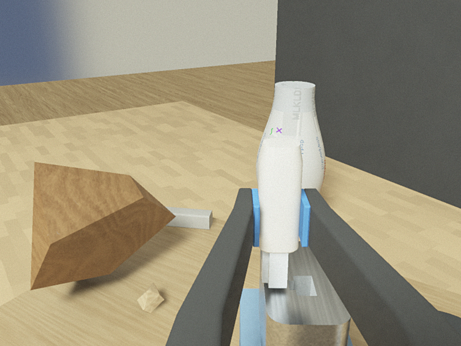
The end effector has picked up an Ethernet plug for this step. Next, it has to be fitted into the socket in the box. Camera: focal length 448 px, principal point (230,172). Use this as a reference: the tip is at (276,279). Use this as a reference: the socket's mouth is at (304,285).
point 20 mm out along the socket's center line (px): (308,238)
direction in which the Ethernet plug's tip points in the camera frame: [0.00, 0.94, 0.33]
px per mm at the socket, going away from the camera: 1.6
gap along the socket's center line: 1.2 mm
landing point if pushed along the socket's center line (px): (276,282)
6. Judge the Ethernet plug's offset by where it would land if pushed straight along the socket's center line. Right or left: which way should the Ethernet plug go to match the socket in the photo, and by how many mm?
Right, 10.6 mm
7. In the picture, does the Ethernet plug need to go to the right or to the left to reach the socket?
It needs to go to the right.
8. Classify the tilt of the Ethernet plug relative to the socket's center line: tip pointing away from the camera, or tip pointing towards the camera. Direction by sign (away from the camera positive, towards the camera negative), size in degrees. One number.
-2
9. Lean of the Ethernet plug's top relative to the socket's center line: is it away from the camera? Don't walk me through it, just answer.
yes
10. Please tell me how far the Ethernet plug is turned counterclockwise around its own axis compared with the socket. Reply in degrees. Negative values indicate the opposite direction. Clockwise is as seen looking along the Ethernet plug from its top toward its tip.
0
